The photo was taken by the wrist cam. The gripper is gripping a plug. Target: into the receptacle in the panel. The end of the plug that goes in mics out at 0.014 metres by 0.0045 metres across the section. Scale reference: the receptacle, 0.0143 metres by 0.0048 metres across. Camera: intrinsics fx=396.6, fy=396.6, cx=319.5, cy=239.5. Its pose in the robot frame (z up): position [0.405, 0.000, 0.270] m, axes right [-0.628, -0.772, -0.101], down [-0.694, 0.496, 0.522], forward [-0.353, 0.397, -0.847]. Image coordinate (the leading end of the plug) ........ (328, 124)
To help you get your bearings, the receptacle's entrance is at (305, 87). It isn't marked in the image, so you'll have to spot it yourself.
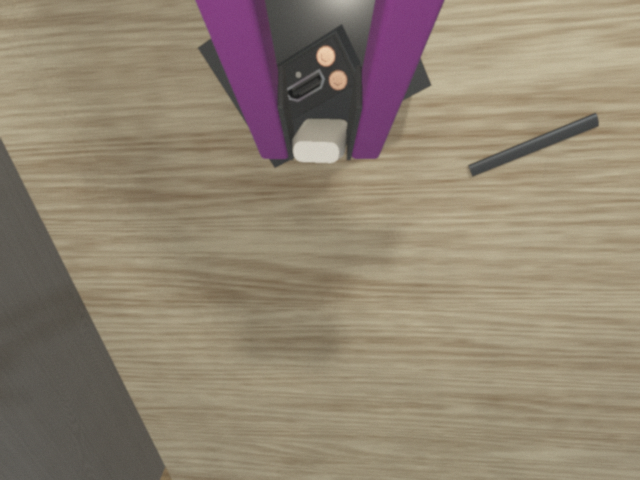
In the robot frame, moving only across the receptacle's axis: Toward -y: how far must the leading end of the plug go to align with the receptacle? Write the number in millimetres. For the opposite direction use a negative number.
1

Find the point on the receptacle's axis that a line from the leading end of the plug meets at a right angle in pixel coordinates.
(304, 88)

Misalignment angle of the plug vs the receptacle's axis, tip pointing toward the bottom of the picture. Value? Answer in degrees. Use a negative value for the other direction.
3

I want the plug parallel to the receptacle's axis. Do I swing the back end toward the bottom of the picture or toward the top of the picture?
down

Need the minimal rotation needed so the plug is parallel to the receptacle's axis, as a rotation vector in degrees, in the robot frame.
[-1, -3, 0]

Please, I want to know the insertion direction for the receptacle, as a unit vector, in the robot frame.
[0.00, 0.00, -1.00]

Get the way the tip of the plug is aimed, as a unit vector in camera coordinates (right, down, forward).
[0.11, -0.48, 0.87]

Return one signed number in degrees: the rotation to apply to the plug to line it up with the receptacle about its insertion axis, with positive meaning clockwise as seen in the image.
-30

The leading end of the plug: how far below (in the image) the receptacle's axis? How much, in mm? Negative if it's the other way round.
13

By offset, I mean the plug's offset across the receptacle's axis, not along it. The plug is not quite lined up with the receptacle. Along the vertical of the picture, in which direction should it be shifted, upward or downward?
Upward

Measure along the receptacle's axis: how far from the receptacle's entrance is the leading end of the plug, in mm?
Unclear from nearly end-on: probably 0 to 11 mm. A look from the side would help.

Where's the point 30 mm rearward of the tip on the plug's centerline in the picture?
(319, 145)

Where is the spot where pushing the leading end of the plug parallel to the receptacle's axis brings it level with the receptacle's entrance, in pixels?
(328, 122)
